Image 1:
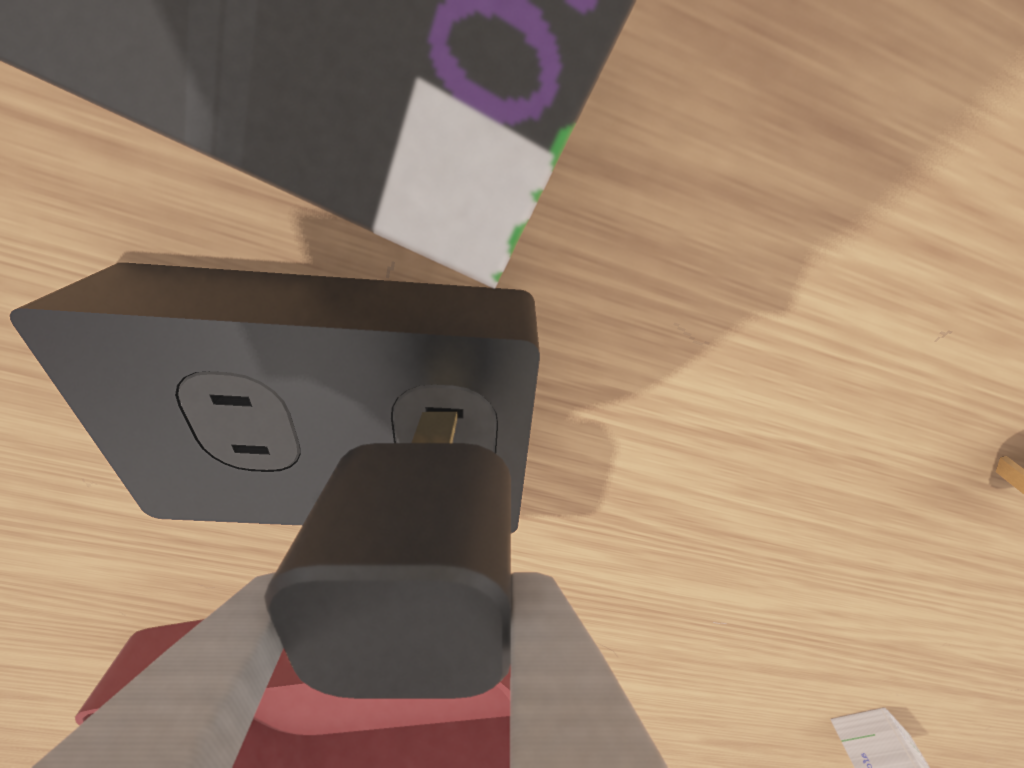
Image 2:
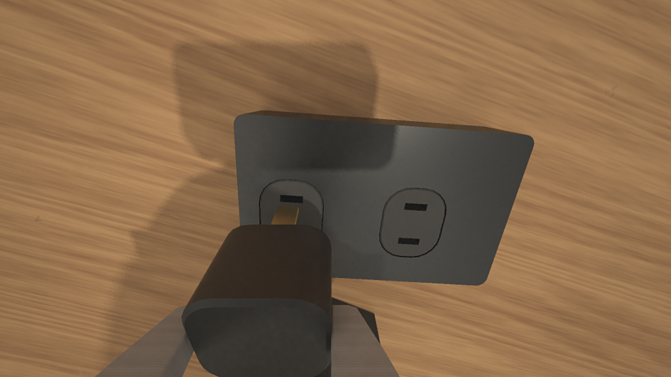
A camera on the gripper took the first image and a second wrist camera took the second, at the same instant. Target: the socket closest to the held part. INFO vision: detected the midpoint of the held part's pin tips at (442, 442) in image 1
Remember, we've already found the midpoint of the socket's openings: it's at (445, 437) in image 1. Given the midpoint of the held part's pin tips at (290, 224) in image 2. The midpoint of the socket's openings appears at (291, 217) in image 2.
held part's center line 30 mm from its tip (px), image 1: (408, 580)
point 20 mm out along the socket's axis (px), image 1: (428, 522)
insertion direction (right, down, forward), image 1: [0.00, -0.58, 0.81]
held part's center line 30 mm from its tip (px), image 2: (269, 308)
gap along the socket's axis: 2.8 mm
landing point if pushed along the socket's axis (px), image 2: (291, 220)
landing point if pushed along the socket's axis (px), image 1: (444, 432)

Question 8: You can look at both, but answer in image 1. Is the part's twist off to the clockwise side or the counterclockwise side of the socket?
counterclockwise

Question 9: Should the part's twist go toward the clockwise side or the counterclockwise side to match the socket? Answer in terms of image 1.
clockwise

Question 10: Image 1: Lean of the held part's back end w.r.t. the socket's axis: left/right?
left

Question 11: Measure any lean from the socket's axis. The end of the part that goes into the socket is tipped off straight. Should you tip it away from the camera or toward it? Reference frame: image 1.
toward

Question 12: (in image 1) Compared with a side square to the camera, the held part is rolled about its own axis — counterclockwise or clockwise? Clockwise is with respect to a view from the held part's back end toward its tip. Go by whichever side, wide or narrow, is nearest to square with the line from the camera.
counterclockwise

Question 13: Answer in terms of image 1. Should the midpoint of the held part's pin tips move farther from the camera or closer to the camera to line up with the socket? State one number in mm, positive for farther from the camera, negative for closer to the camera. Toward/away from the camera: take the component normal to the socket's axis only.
+1.3

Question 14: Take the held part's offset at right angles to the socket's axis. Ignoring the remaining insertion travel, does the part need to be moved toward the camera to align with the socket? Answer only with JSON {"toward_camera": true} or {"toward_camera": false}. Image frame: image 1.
{"toward_camera": false}

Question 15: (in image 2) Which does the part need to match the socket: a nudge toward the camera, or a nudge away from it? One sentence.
It needs a nudge toward the camera.
